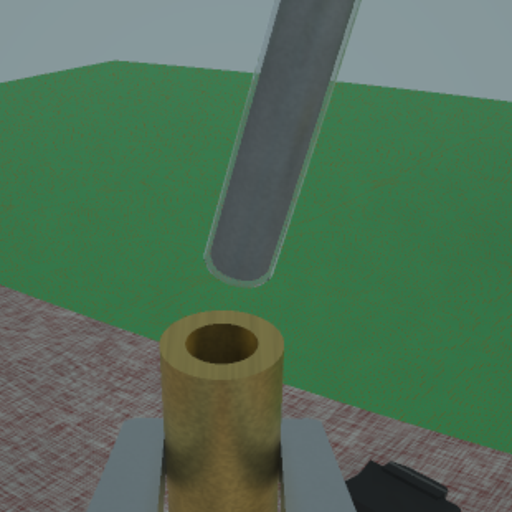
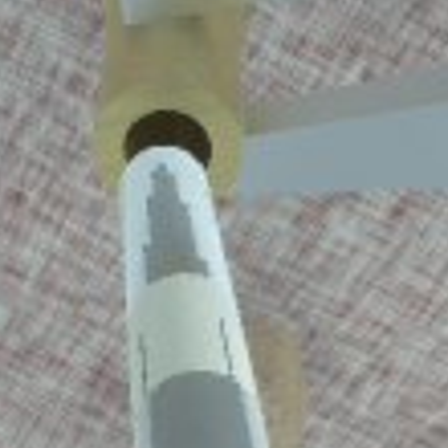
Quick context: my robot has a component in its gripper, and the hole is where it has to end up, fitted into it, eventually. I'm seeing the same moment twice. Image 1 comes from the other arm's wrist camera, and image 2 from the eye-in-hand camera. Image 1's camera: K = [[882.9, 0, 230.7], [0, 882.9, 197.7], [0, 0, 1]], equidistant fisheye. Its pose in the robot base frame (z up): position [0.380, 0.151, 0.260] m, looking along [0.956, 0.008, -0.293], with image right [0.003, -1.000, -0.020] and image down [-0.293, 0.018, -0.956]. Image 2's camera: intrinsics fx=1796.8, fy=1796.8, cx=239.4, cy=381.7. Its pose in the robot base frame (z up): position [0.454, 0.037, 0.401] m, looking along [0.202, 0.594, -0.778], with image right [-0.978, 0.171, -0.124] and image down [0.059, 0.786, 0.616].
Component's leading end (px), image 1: (237, 267)
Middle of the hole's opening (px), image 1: (221, 343)
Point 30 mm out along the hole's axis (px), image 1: (220, 173)
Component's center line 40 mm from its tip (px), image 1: (308, 30)
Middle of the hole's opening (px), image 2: (167, 149)
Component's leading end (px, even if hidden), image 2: (163, 186)
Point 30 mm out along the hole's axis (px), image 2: (159, 269)
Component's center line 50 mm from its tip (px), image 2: (182, 316)
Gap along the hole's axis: 14 mm
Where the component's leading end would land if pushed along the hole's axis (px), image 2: (167, 132)
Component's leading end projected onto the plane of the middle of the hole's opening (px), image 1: (237, 344)
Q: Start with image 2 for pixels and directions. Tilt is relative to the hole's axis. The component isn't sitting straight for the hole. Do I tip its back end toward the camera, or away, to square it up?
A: Away
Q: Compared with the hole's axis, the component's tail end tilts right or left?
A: Right
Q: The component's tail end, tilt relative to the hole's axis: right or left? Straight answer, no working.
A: Right
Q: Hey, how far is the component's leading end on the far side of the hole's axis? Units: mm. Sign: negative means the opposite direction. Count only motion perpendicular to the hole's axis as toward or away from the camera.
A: -3
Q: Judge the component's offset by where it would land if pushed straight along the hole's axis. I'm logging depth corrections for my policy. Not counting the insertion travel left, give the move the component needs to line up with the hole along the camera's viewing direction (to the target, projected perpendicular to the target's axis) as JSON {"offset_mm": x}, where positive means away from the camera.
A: {"offset_mm": 3}
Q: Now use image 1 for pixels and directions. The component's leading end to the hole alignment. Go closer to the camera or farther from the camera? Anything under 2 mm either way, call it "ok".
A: ok
